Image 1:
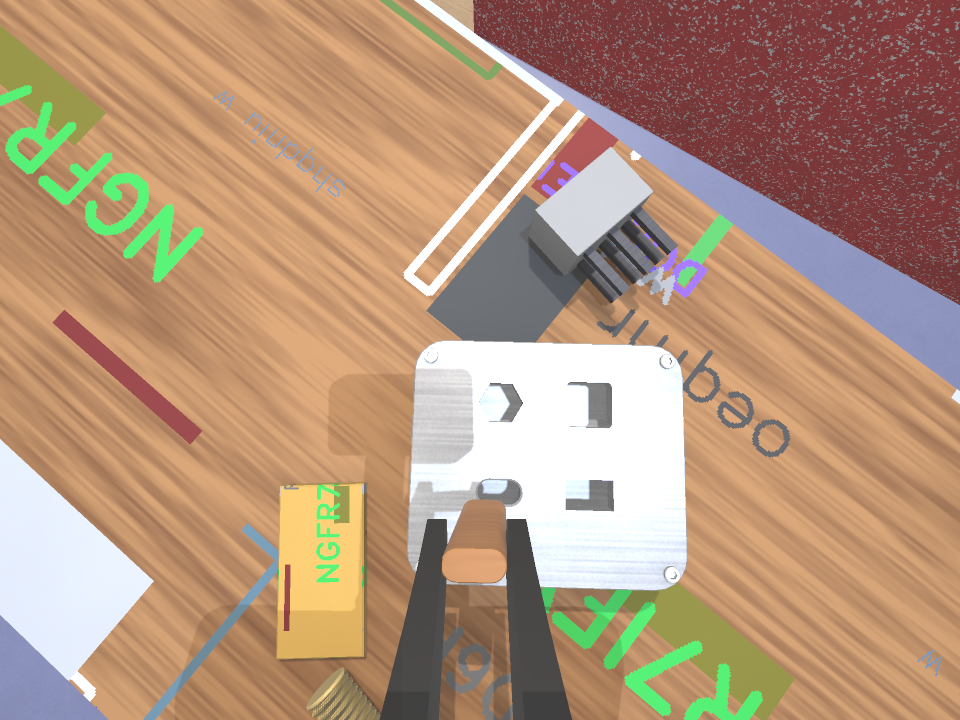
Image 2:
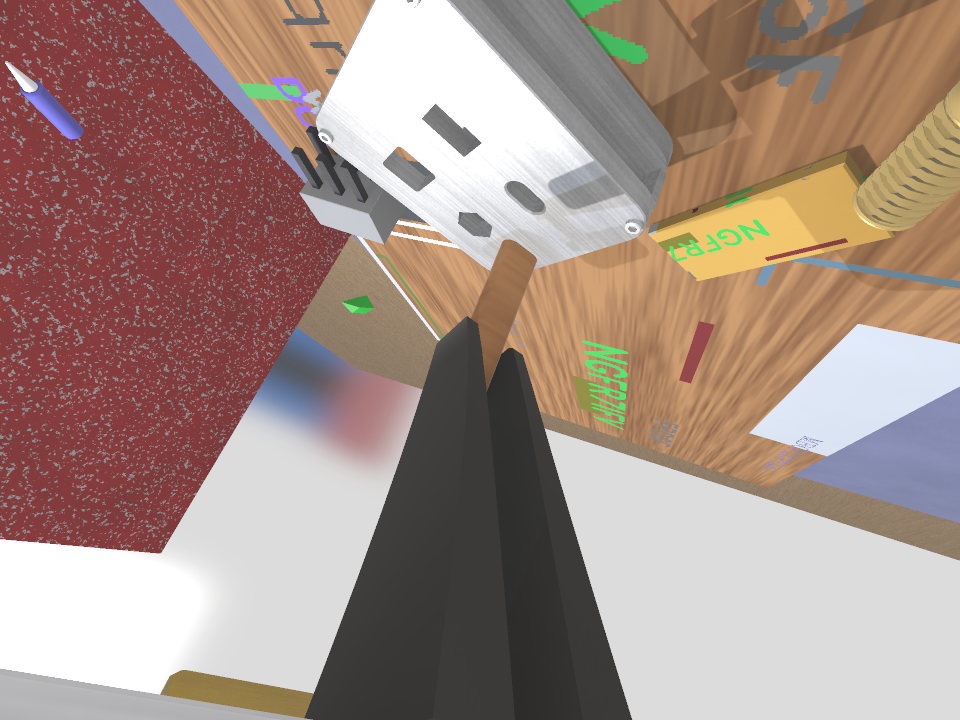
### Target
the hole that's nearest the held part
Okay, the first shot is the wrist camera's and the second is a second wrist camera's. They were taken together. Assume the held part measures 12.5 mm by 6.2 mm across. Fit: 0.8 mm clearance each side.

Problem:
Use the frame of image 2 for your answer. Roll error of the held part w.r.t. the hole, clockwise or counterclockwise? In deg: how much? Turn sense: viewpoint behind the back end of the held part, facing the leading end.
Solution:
1° counterclockwise
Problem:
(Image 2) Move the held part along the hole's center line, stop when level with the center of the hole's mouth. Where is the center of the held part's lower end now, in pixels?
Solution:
(540, 206)
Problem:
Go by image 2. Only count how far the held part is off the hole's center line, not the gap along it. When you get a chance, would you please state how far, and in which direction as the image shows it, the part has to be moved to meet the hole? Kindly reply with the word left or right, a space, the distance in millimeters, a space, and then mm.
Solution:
left 5.3 mm
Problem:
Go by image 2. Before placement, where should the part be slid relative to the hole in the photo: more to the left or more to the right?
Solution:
It should be slid more to the left.
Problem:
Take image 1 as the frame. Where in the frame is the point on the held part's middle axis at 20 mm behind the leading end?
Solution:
(480, 528)
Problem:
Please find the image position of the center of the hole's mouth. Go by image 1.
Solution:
(499, 492)
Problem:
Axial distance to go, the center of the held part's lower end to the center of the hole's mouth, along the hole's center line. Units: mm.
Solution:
17.2 mm
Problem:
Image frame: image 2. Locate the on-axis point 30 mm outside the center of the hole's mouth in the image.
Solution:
(487, 278)
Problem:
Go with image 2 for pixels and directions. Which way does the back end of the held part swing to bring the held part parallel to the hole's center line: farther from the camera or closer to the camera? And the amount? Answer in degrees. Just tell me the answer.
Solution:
1° closer
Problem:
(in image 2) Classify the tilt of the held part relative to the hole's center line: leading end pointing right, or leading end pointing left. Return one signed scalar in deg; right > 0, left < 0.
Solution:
-2
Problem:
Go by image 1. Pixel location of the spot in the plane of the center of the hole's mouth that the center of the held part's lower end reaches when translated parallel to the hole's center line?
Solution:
(484, 498)
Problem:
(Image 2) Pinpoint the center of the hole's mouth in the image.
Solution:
(525, 198)
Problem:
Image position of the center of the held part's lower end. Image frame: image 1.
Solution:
(484, 510)
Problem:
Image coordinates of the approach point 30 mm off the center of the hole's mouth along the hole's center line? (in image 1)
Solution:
(503, 513)
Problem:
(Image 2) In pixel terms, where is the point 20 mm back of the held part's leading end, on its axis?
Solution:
(496, 308)
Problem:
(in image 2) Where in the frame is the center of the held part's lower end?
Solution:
(519, 251)
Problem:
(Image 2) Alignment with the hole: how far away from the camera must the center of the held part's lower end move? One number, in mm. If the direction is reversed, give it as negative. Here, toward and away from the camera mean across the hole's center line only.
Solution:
-0.3
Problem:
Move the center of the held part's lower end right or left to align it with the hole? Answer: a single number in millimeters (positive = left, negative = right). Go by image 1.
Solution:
-4.9
